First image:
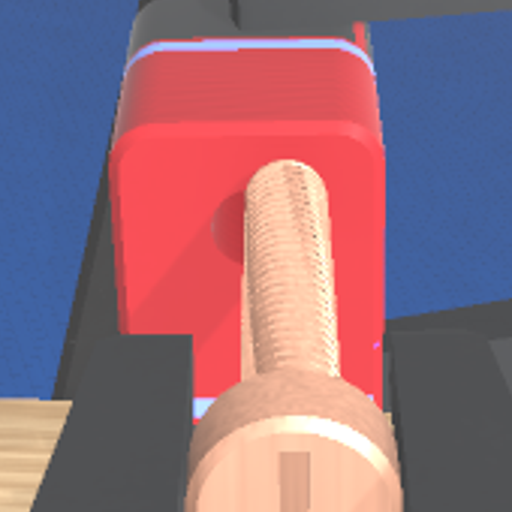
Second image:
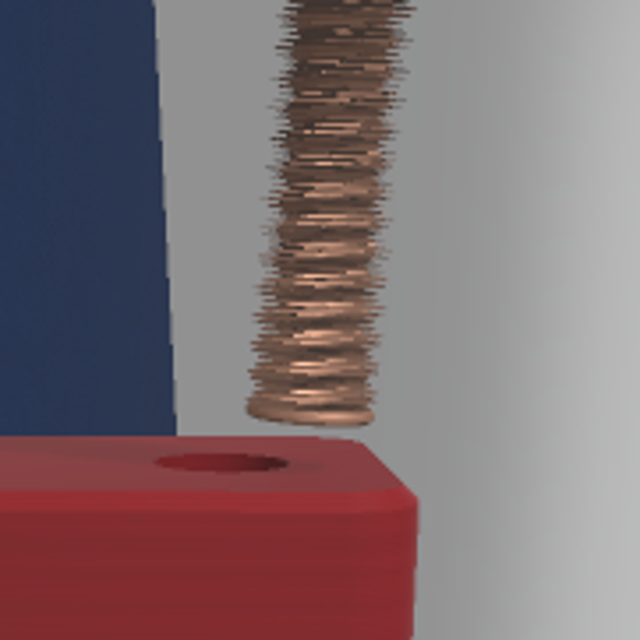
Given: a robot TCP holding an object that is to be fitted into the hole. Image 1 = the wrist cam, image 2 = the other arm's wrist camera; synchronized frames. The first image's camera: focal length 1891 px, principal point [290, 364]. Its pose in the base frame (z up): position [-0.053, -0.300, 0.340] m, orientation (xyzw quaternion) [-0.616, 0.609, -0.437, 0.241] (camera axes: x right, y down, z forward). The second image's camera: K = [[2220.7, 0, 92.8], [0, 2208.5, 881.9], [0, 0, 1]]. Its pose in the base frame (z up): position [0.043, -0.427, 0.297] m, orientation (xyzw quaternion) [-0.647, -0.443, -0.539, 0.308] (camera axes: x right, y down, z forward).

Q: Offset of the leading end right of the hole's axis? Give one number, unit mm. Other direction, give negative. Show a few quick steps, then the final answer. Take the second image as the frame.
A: Leading end at [309, 419], hole at [221, 462]
Gap along the axis ≈ 2.3 mm
Pushed straight in, it lands at [307, 470]
Its miss has a component of 86.2 px right
Scale that way ≈ 22.16 px/mm
Offset = 86.2 / 22.16 = 3.9 mm
=> +3.9
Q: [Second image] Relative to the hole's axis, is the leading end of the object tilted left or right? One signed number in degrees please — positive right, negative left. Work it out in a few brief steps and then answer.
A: Leading end at [309, 419]
10 mm back along its center line: [330, 184]
If it were straight, that would be at [317, 184]
The difference has a component of 12.5 px right
At about 23.36 px/mm, that's 12.5 / 23.36 = 0.5 mm
Its tail end leans asin(0.5 / 10) = 3° that way, so its leading end points left
=> -3
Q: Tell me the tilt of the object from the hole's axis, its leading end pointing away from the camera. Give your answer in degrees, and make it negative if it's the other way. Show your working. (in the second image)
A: If it were straight, the object would be seen about 83° from end-on
It's seen about 84° from end-on
Its tail end leans 84 - 83 = 1° away from the camera, so its leading end points toward the camera
=> -1
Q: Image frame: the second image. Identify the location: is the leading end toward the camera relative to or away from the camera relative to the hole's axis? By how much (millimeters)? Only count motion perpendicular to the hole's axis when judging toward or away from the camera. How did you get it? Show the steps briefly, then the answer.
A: The second image: leading end at [309, 419], hole at [221, 462]
The first image: leading end at [285, 196], hole at [254, 228]
Let g be the gap along the axis, d the offset away from the second image's camera, and s the offset to the right in the second image
s ≈ 3.9 mm
In the second image it looks 2.0 mm out along the axis: 0.99 g + 0.13 d = 2.0
In the first image it looks 2.2 mm across the axis (right is positive): -1.0 d + 0.05 s = 2.2
Solving: g = 2.3 mm, d = -2.0 mm
=> Toward, 2.0 mm
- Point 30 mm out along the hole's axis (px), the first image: [250, 454]
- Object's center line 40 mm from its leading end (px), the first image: [293, 491]
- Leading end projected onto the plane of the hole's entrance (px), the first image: [285, 182]
